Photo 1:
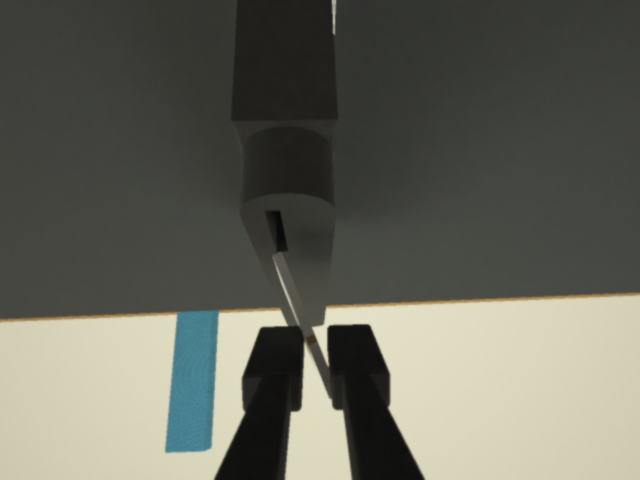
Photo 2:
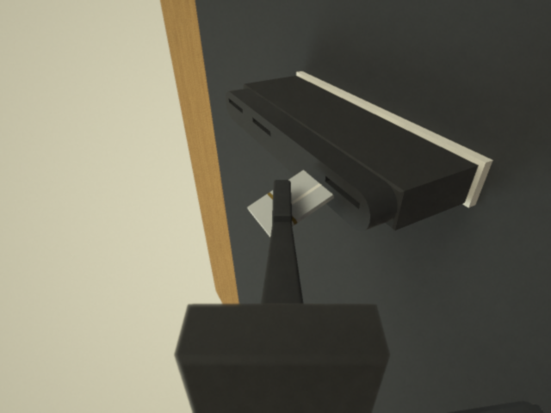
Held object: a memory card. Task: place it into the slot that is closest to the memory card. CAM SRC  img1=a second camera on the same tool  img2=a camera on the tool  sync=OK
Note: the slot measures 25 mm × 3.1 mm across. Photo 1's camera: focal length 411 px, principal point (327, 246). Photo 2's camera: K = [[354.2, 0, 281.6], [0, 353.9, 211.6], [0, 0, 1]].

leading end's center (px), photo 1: (281, 268)
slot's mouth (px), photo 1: (277, 233)
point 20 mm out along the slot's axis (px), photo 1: (277, 323)
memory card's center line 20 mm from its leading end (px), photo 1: (312, 346)
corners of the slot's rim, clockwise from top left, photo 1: (264, 210), (280, 210), (288, 251), (276, 251)
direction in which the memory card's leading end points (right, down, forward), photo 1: [-0.39, -0.87, 0.31]
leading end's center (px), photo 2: (318, 183)
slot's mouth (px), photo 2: (341, 191)
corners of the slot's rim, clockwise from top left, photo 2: (325, 175), (359, 203), (359, 209), (325, 181)
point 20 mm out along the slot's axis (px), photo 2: (301, 204)
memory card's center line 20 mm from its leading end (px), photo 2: (281, 207)
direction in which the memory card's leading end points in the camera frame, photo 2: [0.82, -0.55, 0.15]
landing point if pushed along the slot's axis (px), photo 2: (327, 180)
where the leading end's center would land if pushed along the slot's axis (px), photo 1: (281, 249)
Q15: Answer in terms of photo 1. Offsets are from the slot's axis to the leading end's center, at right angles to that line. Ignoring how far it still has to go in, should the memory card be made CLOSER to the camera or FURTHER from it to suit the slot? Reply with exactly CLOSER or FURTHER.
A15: CLOSER
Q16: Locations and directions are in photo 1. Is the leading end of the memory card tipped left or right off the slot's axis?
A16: left
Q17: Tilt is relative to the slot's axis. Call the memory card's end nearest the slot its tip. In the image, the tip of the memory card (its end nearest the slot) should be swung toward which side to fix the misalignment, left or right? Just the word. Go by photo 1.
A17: right
